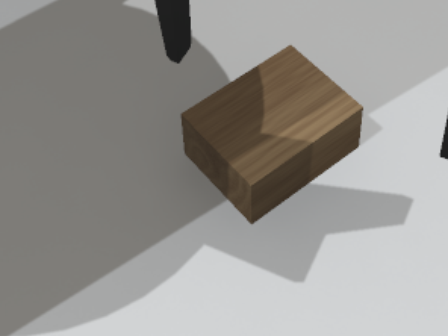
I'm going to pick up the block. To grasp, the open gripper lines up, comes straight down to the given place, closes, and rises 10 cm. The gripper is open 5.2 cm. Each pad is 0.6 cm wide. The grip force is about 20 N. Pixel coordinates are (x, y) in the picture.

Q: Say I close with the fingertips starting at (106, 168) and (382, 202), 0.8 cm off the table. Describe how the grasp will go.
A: It slips out as the fingers close.
